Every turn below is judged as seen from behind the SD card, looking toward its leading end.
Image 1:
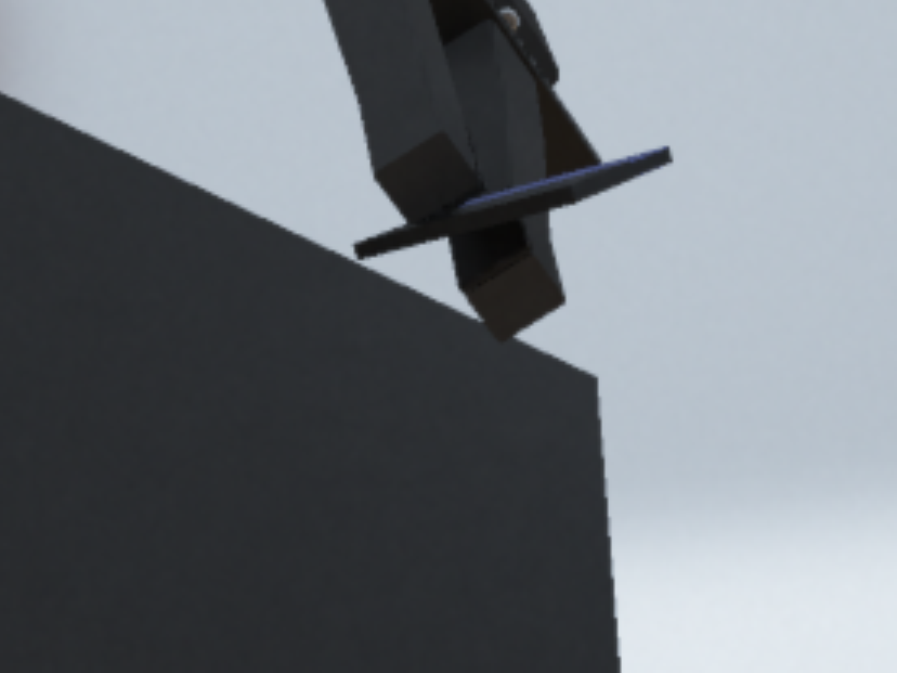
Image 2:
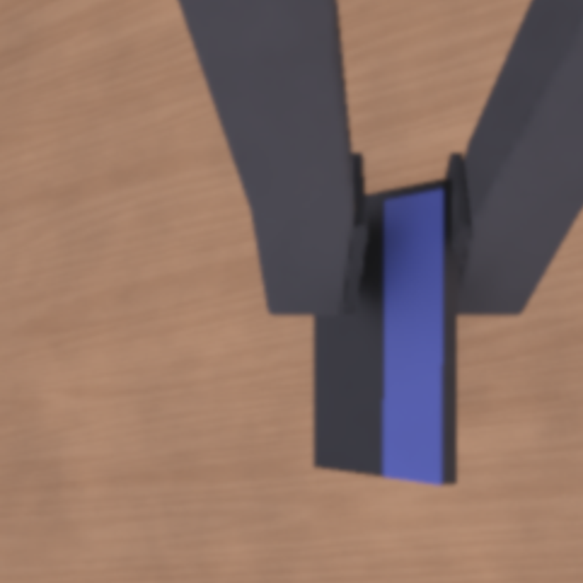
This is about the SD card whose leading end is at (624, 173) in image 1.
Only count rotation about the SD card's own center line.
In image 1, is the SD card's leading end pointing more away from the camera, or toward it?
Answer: toward
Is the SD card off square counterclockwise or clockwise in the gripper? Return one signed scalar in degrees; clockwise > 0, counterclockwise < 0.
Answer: -30.7
